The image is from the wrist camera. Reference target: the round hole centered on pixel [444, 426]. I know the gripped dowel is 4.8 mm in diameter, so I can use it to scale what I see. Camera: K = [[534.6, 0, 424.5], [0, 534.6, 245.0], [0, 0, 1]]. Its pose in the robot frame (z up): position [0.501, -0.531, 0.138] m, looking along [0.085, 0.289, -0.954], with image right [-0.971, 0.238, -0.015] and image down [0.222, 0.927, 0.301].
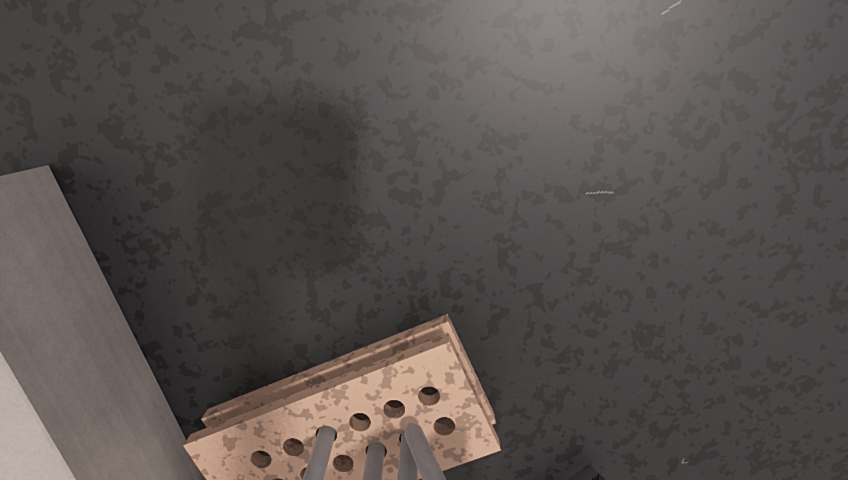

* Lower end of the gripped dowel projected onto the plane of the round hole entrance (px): (410, 418)
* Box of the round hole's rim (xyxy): [433, 417, 455, 435]
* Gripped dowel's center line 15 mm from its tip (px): (427, 463)

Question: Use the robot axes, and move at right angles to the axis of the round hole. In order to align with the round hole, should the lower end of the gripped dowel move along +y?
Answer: Yes

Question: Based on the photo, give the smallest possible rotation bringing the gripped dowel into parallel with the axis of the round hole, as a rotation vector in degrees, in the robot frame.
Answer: [4, 17, 0]

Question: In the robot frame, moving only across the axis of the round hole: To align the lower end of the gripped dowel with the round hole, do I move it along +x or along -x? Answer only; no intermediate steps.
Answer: -x
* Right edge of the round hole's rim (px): (455, 426)

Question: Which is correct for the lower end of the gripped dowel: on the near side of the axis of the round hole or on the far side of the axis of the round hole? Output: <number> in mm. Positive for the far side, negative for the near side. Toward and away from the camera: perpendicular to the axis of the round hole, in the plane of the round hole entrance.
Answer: -2.2

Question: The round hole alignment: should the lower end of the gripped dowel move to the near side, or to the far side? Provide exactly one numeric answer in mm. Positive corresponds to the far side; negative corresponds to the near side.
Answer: 2.2

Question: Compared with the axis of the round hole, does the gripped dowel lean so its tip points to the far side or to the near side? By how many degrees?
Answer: Far side, 0.5°
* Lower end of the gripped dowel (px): (410, 425)

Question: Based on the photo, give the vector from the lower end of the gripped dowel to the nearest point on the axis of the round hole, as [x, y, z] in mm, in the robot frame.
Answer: [-8.1, 4.3, 0.0]

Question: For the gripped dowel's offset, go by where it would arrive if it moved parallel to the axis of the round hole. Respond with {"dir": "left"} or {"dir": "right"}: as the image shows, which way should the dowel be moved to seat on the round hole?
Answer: {"dir": "right"}

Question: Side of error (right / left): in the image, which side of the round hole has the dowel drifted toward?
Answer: Left
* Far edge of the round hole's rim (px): (444, 435)
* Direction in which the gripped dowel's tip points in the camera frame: [-0.29, -0.28, 0.92]

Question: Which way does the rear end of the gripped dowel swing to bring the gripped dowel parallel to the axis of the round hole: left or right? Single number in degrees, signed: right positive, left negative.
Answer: -17.6

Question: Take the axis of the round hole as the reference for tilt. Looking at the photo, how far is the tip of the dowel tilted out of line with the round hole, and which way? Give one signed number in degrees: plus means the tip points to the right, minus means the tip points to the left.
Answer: -17.6°
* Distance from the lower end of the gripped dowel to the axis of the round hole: 9.2 mm
